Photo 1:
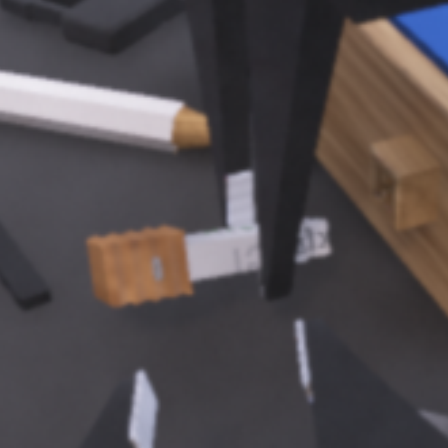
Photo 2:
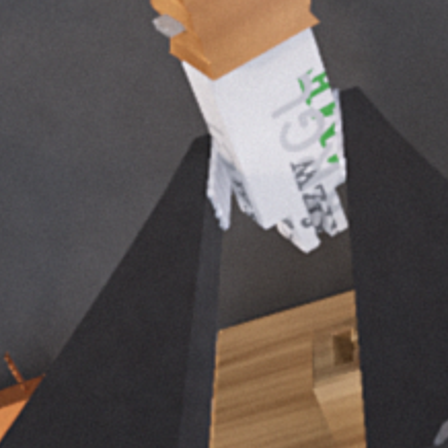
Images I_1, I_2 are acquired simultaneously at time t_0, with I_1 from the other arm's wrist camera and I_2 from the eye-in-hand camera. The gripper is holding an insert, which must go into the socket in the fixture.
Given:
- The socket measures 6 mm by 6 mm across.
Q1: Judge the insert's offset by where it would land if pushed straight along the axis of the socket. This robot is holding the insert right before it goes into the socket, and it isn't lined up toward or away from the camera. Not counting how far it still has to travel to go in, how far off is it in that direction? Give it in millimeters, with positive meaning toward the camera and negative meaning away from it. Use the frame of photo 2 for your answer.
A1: -5.9 mm
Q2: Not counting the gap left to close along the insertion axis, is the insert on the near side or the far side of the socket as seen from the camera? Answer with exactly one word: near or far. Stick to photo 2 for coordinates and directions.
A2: far
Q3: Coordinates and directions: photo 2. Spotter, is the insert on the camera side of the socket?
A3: No
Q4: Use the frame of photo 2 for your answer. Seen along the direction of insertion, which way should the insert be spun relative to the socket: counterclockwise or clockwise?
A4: It should be spun clockwise.
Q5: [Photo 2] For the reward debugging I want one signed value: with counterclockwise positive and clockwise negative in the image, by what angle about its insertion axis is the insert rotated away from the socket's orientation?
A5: 29°
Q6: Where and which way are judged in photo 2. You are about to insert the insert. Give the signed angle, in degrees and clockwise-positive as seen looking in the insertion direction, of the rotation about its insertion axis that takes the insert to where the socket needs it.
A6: +29°
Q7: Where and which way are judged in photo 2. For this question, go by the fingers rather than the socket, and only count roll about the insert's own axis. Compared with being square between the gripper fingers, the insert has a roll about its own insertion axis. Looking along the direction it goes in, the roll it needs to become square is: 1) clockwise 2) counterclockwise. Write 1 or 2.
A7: 1
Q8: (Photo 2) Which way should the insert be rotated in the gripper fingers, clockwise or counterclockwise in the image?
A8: Clockwise
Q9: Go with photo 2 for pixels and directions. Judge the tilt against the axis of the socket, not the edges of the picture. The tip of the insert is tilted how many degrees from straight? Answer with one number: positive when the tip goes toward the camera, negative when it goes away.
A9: -5°
